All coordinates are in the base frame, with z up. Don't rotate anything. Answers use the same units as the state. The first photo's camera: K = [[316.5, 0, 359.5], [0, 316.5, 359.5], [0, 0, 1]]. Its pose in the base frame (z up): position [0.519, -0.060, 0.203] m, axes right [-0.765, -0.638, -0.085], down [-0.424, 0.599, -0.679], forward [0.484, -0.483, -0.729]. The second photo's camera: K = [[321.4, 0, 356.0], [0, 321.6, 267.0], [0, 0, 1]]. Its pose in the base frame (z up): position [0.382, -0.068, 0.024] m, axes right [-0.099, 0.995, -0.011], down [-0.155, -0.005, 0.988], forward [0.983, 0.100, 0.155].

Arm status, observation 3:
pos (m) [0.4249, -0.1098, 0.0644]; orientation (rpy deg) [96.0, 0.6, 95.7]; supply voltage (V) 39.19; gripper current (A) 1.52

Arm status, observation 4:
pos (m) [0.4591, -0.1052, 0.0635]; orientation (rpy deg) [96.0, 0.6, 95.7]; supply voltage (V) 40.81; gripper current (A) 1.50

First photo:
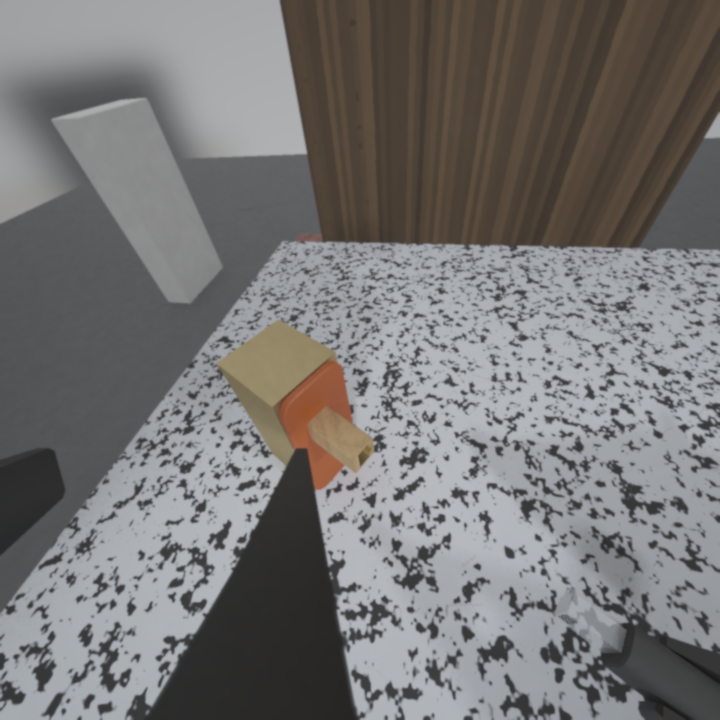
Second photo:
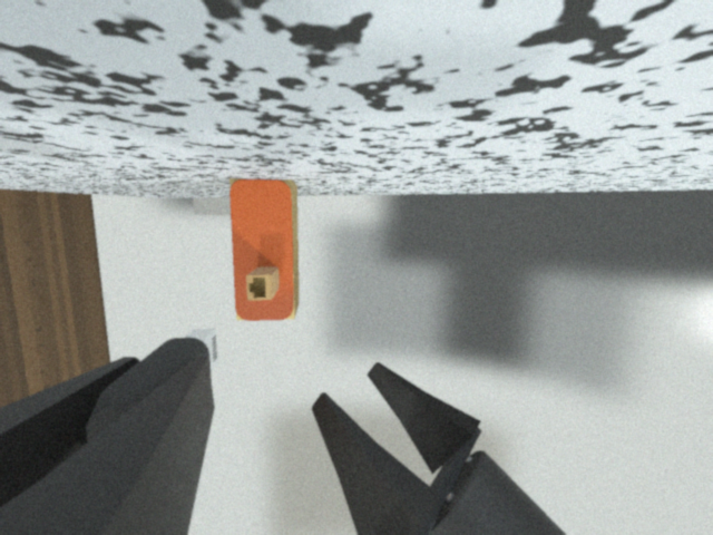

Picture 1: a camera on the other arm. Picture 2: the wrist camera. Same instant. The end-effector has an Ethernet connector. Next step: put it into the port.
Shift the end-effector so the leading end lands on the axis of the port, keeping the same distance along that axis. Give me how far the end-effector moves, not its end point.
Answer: [0.0000, -0.0001, 0.0002]
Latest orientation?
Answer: [96.0, 0.6, 95.7]
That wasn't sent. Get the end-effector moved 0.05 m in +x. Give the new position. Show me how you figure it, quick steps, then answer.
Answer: Now at [0.4591, -0.1052, 0.0635]
Move by [0.0500, 0.0000, 0.0000]
x: 0.4591 + 0.0500 = 0.5091
y: -0.1052 + 0.0000 = -0.1052
z: 0.0635 + 0.0000 = 0.0635
Answer: [0.5091, -0.1052, 0.0635]
